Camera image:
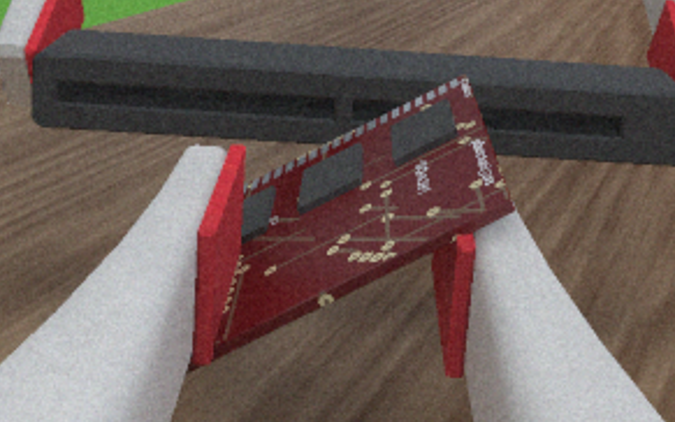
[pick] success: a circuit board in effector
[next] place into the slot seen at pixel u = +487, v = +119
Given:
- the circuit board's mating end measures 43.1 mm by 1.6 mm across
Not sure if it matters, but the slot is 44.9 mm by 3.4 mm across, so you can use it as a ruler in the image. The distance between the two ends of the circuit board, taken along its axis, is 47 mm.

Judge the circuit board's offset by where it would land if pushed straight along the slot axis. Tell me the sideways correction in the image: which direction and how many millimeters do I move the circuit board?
Right, 23 mm
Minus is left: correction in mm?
23 mm
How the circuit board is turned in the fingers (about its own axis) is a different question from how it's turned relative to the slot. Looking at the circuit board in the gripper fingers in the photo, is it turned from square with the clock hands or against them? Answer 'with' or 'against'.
against
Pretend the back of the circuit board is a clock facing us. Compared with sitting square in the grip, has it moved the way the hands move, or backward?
It has moved backward, 32°.
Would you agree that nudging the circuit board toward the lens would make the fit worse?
Yes
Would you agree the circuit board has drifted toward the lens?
Yes
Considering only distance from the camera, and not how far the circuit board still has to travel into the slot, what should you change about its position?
Move it farther from the camera
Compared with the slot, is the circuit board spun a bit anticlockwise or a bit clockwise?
anticlockwise
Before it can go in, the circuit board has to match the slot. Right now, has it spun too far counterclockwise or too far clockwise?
counterclockwise
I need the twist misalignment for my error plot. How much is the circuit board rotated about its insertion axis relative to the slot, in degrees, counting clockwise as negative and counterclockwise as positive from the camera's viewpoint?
32°
